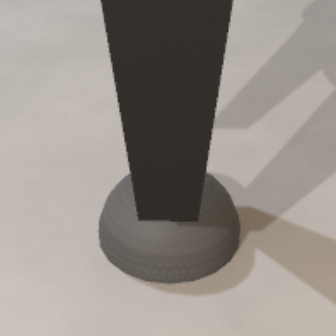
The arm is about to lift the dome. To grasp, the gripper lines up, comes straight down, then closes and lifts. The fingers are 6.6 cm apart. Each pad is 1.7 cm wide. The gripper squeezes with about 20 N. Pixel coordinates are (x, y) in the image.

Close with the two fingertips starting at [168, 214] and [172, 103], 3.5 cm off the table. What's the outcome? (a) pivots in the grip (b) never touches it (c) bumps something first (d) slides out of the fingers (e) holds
b
